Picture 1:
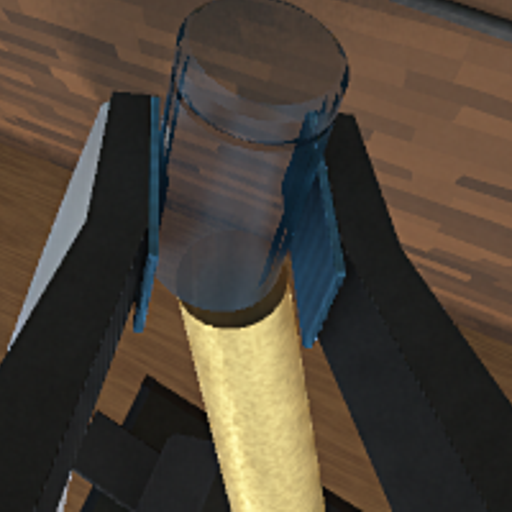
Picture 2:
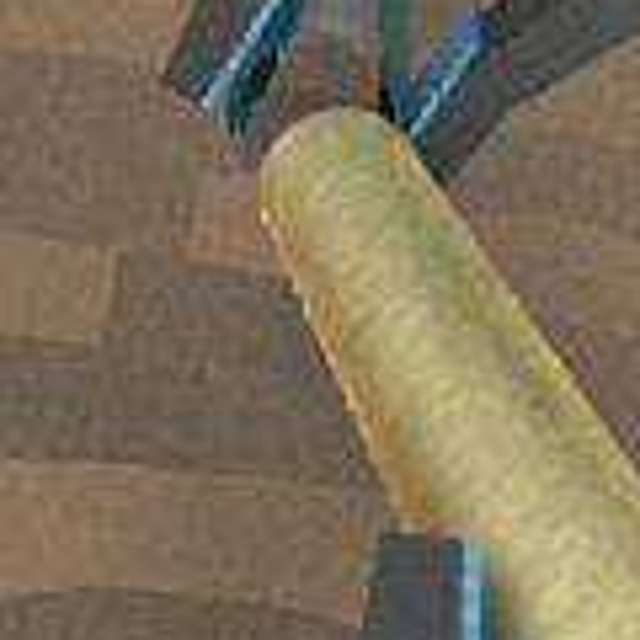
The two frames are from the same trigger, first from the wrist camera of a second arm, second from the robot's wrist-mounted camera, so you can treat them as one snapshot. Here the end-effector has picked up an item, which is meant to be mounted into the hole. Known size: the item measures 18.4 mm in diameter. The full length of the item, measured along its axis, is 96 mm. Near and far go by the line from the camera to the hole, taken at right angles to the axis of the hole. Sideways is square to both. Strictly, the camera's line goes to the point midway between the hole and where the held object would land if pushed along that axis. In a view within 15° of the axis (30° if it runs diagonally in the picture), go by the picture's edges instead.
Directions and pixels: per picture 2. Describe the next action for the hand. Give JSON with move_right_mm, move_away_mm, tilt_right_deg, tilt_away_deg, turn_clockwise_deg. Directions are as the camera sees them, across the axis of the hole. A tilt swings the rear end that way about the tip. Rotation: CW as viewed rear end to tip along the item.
{"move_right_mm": -4.1, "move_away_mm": -2.8, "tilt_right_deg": -18, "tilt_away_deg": 2, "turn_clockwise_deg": 0}
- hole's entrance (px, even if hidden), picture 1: x=212, y=241
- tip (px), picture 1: x=230, y=276
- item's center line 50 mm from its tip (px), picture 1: x=267, y=454
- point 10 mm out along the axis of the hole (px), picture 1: x=202, y=277
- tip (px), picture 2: x=337, y=183
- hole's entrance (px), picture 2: x=315, y=117
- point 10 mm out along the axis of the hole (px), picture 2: x=307, y=149
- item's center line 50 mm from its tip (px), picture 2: x=474, y=425
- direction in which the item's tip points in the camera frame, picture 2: [-0.29, -0.41, 0.87]
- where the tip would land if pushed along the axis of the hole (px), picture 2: x=344, y=146
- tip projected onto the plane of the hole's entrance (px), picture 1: x=242, y=236

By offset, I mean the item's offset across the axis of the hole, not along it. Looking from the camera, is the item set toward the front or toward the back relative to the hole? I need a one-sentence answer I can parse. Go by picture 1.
It is set toward the back.

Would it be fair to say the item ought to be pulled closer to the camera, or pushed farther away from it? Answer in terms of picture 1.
pulled

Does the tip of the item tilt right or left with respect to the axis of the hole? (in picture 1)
left

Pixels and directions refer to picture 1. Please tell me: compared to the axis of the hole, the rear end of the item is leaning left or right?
right
